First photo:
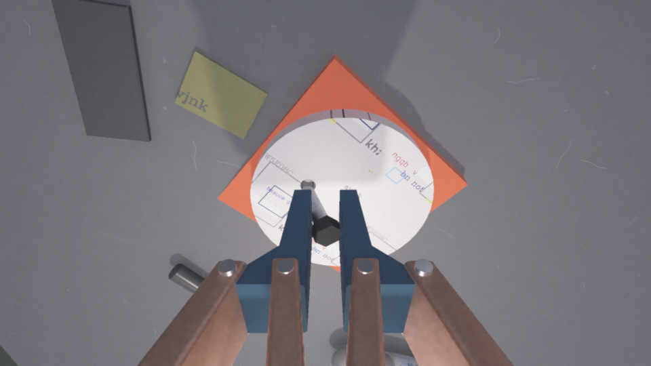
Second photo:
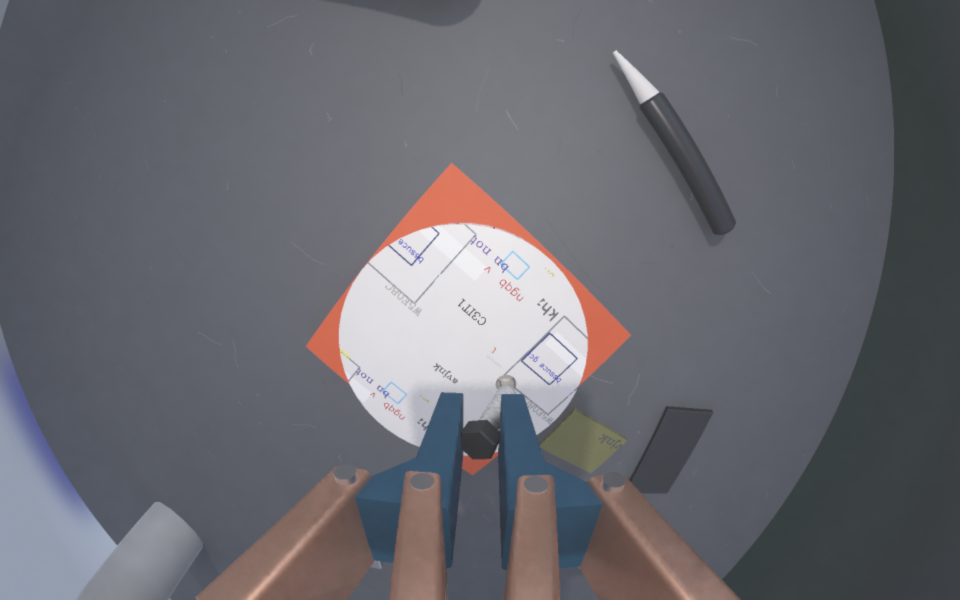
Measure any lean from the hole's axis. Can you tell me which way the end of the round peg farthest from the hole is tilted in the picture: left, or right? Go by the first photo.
Right
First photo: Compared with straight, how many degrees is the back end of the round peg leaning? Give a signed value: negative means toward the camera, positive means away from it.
-2°
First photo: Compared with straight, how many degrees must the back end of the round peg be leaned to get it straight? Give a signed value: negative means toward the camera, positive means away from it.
+2°
